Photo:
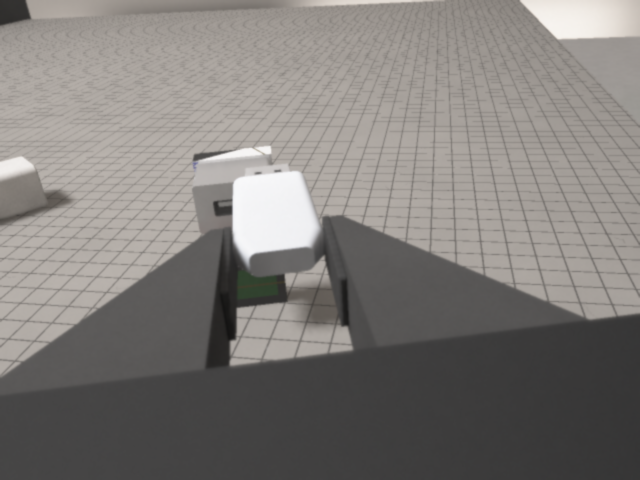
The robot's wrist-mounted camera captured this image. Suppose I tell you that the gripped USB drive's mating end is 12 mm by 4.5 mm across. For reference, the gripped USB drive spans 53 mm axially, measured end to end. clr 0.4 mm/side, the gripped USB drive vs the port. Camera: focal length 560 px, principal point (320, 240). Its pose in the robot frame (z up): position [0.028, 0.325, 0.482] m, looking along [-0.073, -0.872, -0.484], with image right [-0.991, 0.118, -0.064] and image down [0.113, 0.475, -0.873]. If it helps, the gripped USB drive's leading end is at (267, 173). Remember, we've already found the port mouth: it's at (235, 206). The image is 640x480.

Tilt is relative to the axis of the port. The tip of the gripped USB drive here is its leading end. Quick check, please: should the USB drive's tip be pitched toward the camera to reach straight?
Yes
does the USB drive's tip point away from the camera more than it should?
yes
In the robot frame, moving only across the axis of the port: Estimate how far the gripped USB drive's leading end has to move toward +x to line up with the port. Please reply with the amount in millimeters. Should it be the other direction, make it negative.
11.0
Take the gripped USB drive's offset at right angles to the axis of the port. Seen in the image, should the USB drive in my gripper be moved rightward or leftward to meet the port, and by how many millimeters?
Leftward, 9.7 mm
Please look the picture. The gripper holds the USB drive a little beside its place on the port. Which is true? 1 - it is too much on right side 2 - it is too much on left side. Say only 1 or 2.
1
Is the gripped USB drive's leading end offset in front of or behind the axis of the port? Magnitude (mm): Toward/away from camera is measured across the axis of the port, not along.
14.3 mm in front
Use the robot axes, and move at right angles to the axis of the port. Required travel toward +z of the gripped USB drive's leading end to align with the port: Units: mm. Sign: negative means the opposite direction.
-13.3
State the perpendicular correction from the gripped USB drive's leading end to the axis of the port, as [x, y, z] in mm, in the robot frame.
[11.0, 0.0, -13.3]
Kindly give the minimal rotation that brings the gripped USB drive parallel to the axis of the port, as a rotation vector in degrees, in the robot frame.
[-3, 0, -1]
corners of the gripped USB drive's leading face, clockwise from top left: (245, 167), (288, 163), (289, 178), (247, 183)
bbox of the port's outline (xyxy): [212, 196, 257, 216]
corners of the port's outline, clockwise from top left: (212, 201), (255, 196), (257, 212), (215, 216)
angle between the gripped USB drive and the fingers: 3°
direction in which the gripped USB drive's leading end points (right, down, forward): [-0.14, -0.43, 0.89]
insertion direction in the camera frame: [-0.12, -0.47, 0.87]
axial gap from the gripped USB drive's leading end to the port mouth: 9.0 mm
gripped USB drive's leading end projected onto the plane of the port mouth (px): (266, 161)
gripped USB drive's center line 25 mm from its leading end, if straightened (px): (271, 212)
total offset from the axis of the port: 17.3 mm
